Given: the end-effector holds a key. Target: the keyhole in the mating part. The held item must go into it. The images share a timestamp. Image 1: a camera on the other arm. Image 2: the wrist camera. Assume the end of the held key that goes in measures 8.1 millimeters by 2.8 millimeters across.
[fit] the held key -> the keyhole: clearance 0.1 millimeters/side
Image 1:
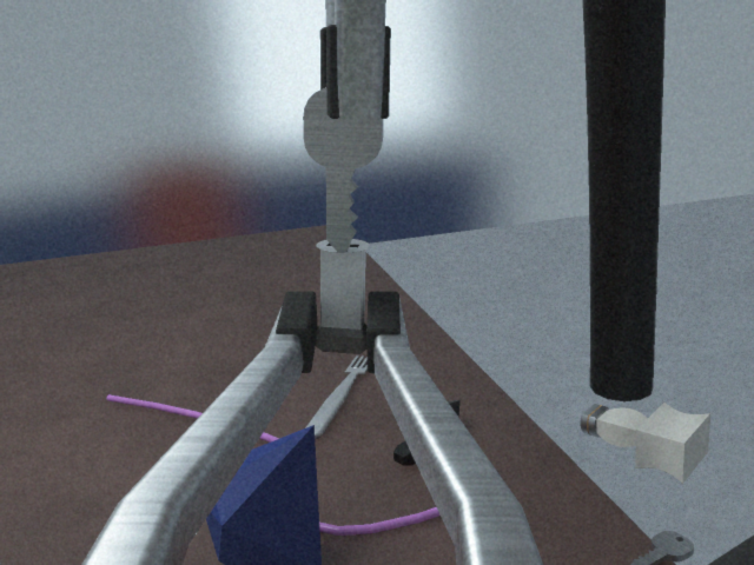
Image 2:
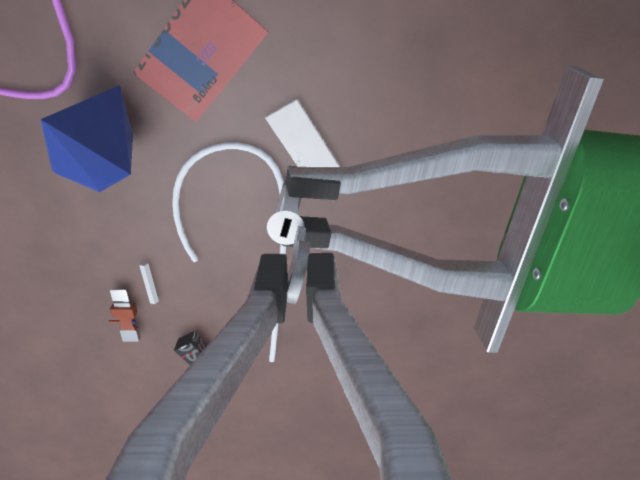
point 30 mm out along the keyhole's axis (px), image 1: x=343, y=129
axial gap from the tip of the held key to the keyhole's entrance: 0.2 mm
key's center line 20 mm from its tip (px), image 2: x=298, y=255

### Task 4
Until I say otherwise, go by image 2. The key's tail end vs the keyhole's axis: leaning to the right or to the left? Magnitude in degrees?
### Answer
0.1 degrees right
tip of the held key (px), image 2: x=300, y=229
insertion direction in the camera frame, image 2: [0.01, -0.47, 0.88]
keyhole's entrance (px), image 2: x=285, y=227

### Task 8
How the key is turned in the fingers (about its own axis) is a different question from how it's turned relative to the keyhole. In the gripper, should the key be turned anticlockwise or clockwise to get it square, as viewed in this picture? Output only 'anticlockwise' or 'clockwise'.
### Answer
anticlockwise

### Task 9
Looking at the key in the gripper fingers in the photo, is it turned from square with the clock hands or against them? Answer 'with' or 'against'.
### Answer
with
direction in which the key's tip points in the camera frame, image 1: [-0.02, 0.95, 0.32]

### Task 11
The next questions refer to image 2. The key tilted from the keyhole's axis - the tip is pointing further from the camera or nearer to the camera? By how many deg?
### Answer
0.0 degrees
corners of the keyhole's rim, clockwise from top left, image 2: x=284, y=217, x=292, y=219, x=286, y=238, x=279, y=236
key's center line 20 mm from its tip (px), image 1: x=343, y=172
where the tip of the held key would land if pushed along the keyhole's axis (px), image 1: x=343, y=251
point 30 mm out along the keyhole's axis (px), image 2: x=280, y=268
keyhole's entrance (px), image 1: x=343, y=245
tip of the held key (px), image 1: x=343, y=250
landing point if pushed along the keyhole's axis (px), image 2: x=300, y=229

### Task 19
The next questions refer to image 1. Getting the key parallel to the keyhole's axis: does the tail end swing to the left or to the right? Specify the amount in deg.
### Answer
0.0 degrees
